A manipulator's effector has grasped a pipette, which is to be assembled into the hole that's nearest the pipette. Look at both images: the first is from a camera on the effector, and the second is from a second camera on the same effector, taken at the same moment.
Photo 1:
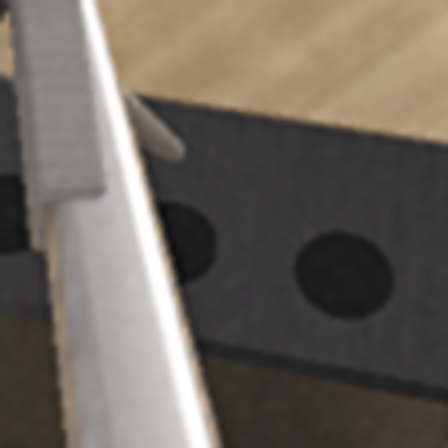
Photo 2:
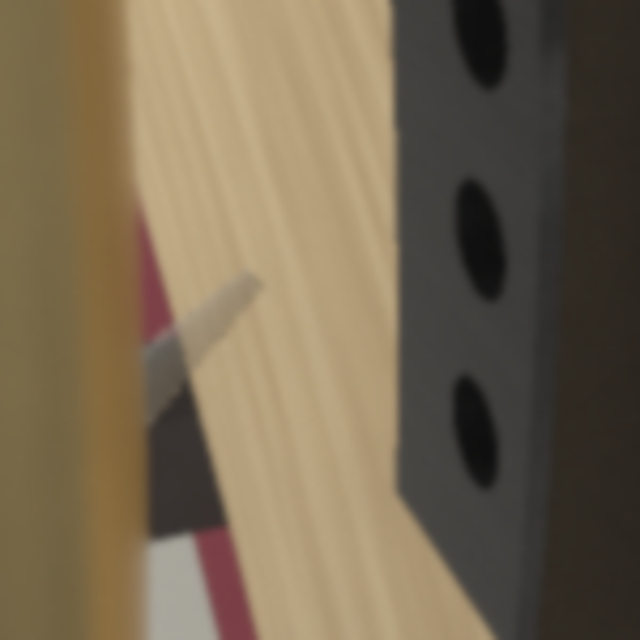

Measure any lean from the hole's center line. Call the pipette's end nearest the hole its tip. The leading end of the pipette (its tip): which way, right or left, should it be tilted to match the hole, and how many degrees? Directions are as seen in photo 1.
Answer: Left, 33°
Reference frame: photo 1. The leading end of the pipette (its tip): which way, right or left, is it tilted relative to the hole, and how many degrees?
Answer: Right, 33°
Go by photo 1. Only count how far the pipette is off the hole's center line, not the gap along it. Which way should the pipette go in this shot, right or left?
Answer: It should go left.
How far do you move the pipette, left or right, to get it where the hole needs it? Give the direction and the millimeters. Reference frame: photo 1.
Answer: 0.7 mm left
